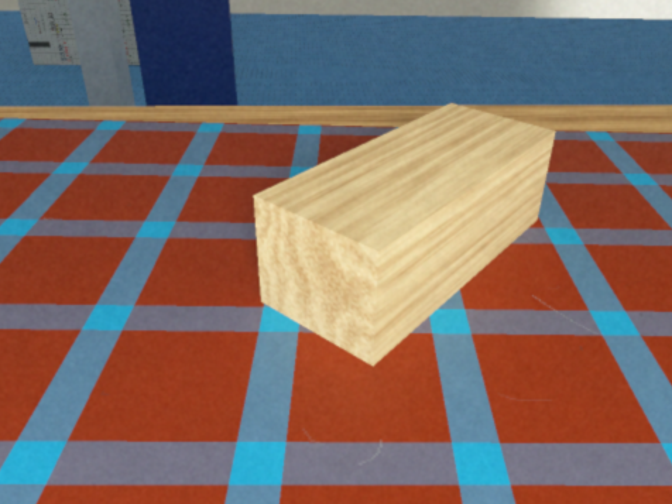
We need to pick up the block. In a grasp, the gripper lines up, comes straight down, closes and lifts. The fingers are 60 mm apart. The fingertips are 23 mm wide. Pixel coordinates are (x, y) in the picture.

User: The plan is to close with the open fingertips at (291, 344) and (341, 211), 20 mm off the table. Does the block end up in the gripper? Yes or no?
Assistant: No
